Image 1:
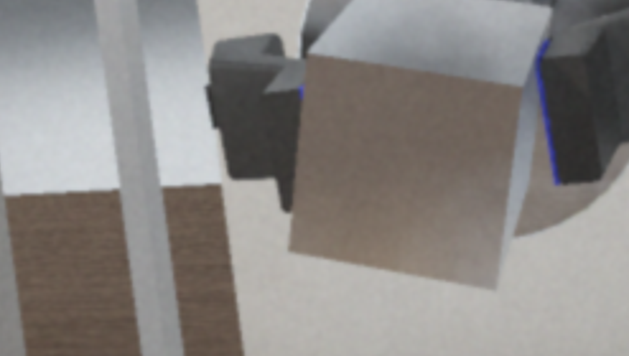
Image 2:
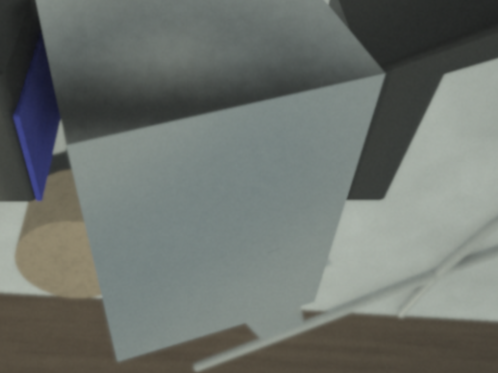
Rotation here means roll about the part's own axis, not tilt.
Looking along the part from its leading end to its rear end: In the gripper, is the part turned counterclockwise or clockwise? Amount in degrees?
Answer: clockwise, 16.7 degrees
